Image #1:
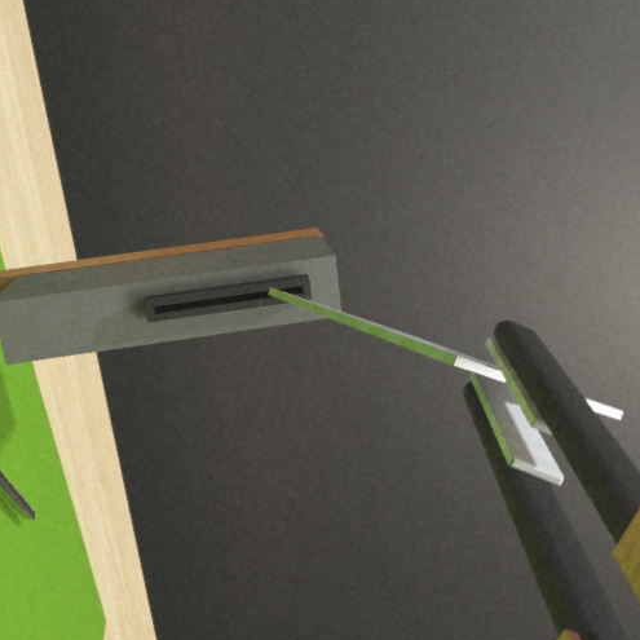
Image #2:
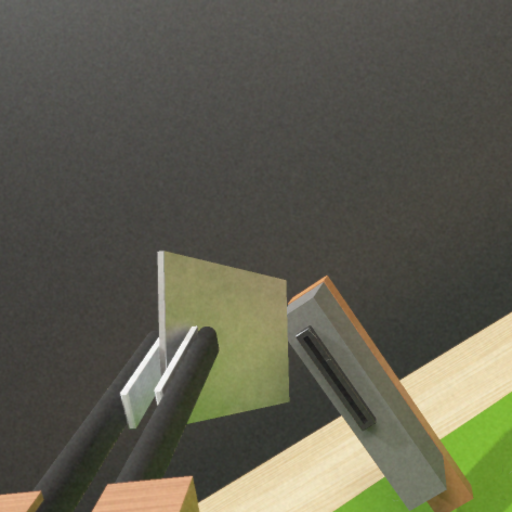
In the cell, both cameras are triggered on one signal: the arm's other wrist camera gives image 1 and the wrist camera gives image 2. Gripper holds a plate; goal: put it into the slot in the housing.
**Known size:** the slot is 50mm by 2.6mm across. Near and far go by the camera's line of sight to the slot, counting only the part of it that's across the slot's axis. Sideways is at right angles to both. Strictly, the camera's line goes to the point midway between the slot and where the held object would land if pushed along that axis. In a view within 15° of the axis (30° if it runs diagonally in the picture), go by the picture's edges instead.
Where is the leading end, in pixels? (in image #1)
(340, 314)
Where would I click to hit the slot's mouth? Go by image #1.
(229, 299)
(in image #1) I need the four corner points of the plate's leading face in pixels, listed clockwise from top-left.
(270, 287), (405, 333), (403, 339), (267, 294)
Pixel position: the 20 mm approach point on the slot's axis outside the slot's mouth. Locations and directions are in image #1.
(230, 315)
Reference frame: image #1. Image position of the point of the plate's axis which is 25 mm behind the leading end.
(382, 330)
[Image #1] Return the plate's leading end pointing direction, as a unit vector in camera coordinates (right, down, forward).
[-0.46, -0.21, 0.86]
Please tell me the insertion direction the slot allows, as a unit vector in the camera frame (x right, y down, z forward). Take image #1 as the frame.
[-0.14, -0.30, 0.94]
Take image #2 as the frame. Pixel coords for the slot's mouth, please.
(336, 380)
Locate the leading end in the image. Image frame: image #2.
(285, 340)
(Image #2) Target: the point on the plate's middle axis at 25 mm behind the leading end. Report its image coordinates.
(259, 340)
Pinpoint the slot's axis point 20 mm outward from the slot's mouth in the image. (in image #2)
(331, 395)
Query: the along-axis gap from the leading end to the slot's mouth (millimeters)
31.7 mm
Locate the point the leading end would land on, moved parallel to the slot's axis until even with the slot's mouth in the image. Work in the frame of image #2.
(297, 321)
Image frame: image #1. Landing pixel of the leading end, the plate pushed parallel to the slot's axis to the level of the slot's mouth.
(325, 289)
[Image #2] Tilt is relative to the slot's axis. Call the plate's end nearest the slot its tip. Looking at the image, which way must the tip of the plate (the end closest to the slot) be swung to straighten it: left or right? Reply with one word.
left
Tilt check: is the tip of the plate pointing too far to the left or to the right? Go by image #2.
right
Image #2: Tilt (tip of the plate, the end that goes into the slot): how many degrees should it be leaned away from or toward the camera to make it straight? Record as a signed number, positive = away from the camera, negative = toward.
-9°
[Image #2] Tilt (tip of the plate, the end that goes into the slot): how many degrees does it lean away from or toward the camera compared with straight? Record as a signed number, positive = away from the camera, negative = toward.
9°
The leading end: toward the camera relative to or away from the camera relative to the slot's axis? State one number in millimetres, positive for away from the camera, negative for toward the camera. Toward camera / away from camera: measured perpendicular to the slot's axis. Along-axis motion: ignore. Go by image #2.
-18.1
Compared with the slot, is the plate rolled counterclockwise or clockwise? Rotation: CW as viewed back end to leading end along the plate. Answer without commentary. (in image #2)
clockwise
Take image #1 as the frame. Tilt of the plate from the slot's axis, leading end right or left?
left
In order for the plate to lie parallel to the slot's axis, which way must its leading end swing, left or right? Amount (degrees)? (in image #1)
right, 20°
